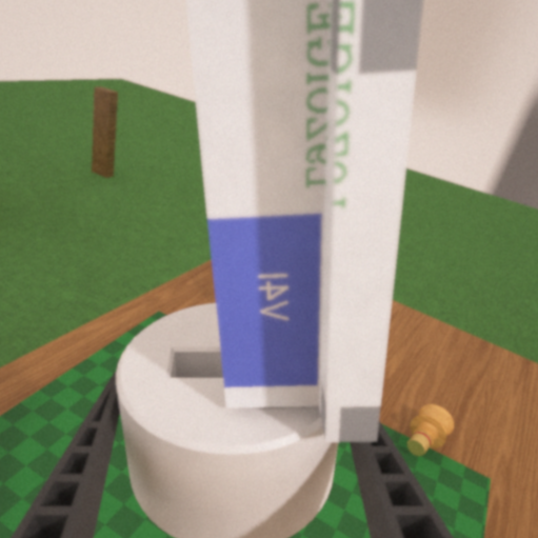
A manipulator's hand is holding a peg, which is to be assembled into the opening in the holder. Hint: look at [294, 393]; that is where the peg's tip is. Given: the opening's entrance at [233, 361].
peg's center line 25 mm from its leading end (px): [293, 312]
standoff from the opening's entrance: 1 mm
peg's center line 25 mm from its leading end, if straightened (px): [300, 311]
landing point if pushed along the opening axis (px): [293, 397]

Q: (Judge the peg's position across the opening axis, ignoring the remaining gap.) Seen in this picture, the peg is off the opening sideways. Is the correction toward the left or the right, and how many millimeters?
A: Toward the left, 17 mm

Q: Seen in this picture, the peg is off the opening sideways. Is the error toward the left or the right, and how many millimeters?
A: Toward the right, 17 mm

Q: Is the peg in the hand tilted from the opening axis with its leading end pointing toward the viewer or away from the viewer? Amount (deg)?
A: 1° away

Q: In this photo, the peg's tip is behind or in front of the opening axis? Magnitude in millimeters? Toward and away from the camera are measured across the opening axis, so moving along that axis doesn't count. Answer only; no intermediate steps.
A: 13 mm in front

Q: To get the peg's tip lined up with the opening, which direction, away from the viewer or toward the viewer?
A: away

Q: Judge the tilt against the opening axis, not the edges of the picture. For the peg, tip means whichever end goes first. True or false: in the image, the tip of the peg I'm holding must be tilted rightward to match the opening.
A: False

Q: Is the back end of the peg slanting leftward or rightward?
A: It slants leftward.

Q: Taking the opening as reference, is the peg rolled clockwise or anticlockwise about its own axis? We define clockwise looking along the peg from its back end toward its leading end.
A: clockwise

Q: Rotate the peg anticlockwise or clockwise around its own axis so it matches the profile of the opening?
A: anticlockwise
